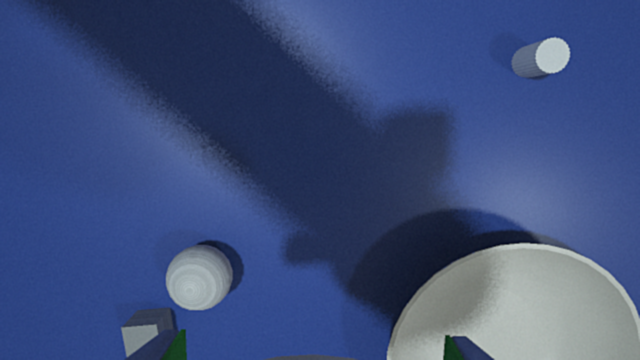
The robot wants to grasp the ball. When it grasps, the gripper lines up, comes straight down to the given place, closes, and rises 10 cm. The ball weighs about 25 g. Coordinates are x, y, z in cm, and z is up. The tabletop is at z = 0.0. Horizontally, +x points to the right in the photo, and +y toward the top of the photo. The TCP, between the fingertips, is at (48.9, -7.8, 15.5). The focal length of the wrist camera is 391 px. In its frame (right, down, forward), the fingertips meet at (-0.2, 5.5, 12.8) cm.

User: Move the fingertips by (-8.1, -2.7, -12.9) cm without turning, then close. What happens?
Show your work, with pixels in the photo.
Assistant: Open fingertips: (133, 269) and (259, 272)
Their height above the table: 2.5 cm
Way in: clear.
The fingers overlap it by 1.7 cm from their tips.
Width at the pads: 4.0 cm
Once gripped, the pads press on it about 10° from head-on.
Weight: about 25 g
Center of mass: (199, 277), 0.6 cm horizontally from the middle of where it's gripped
The pads can hold that.
Answer: It's held firmly, and lifts cleanly.

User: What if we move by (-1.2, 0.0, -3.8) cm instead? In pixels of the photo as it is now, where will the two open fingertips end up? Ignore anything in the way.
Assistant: (189, 293) and (388, 298)

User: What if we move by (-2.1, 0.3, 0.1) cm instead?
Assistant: (121, 341) and (381, 347)
